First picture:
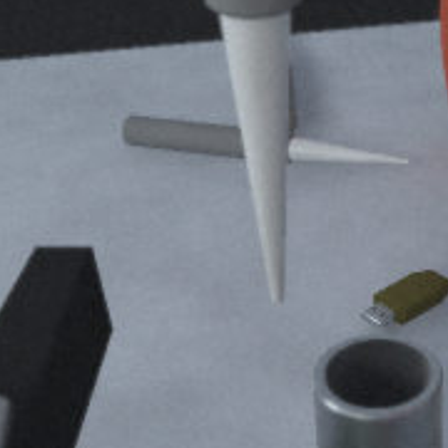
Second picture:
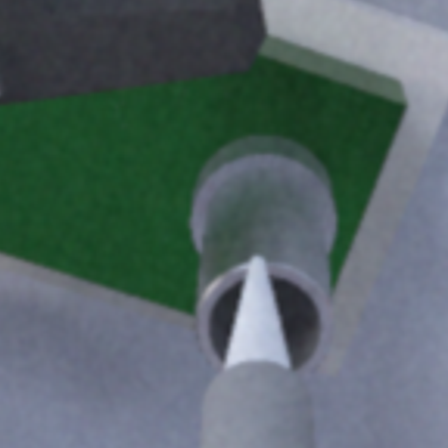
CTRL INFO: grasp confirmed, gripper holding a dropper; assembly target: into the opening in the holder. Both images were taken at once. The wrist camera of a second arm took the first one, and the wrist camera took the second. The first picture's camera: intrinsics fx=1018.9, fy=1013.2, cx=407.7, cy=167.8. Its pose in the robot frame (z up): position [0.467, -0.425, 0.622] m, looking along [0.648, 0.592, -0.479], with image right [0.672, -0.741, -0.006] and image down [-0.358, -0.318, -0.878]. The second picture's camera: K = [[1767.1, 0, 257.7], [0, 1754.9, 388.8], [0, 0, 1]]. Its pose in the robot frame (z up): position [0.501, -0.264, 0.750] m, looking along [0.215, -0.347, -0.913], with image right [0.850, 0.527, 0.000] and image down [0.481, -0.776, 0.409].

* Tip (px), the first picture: (278, 298)
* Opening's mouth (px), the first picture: (377, 372)
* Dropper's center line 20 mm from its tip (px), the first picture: (268, 177)
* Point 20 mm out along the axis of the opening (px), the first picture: (375, 259)
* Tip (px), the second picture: (257, 263)
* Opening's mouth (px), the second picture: (264, 328)
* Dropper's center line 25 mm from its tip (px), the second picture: (257, 336)
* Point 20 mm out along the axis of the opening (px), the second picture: (265, 386)
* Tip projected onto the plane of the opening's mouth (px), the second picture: (257, 232)
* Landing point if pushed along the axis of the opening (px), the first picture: (283, 365)
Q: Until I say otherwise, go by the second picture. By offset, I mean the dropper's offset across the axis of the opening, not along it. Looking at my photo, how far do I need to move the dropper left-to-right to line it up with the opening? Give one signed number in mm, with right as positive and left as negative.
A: +1 mm
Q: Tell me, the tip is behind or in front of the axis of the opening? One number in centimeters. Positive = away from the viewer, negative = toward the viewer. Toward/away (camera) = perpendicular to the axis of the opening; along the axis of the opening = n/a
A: -1.4
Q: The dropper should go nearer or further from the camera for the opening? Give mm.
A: Further, 14 mm.
